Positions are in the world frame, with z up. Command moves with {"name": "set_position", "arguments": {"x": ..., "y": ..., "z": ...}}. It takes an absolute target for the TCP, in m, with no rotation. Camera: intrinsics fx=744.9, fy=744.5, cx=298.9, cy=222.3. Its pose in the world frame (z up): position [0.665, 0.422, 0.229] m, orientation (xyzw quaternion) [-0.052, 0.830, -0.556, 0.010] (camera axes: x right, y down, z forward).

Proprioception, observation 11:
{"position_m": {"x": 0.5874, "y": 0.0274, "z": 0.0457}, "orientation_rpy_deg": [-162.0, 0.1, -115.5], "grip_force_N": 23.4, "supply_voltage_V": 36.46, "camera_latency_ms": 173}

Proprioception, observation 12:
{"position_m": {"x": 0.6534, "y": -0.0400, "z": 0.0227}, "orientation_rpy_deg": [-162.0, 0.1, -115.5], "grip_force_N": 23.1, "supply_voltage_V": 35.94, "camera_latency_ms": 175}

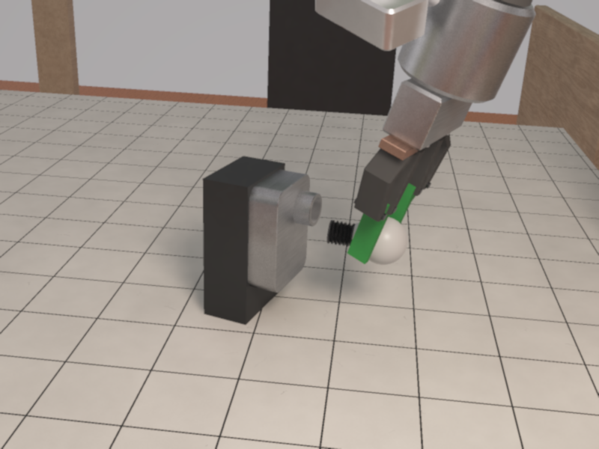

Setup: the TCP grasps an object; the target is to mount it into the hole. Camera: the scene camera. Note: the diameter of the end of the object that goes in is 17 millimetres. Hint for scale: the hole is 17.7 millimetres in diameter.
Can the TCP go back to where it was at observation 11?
{"name": "set_position", "arguments": {"x": 0.5874, "y": 0.0274, "z": 0.0457}}
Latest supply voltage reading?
35.94 V
